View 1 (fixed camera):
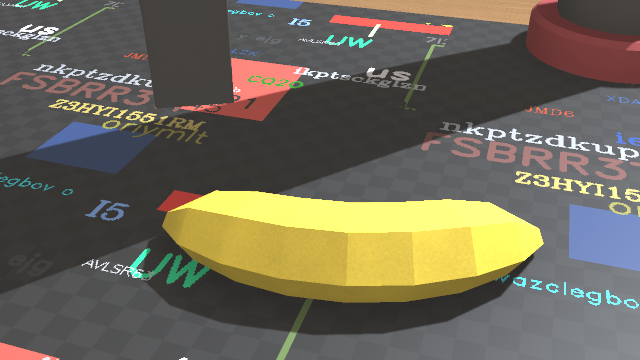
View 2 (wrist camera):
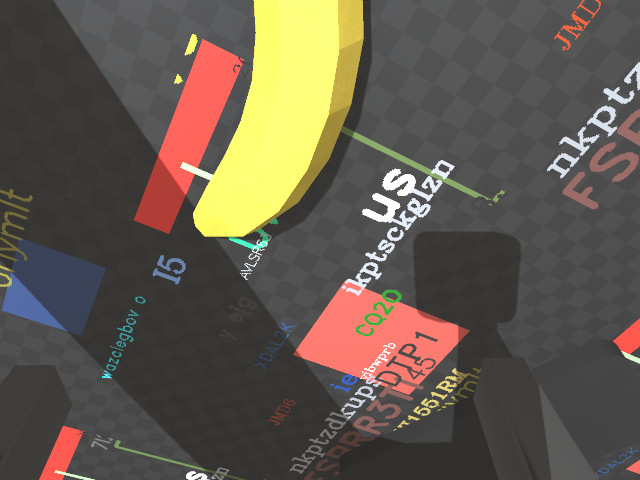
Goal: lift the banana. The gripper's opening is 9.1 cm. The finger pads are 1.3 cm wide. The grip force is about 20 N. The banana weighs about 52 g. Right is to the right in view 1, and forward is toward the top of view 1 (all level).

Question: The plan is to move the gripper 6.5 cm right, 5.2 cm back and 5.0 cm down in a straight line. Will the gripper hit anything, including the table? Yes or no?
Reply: No
